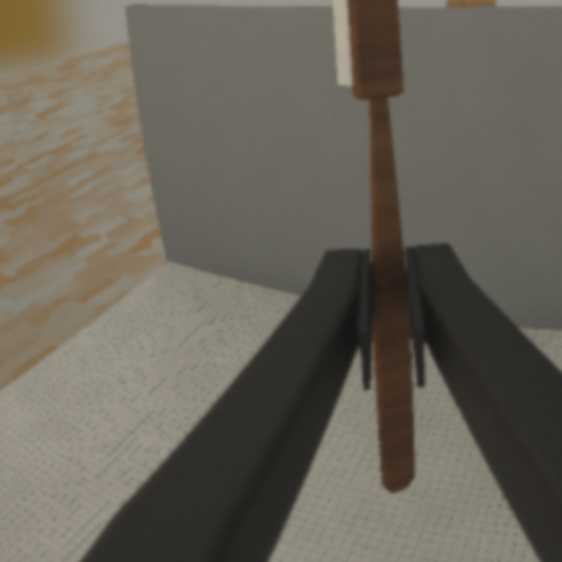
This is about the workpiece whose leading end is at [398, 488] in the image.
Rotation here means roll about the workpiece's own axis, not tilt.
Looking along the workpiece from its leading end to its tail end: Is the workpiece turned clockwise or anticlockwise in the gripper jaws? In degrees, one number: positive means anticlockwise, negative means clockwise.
-30
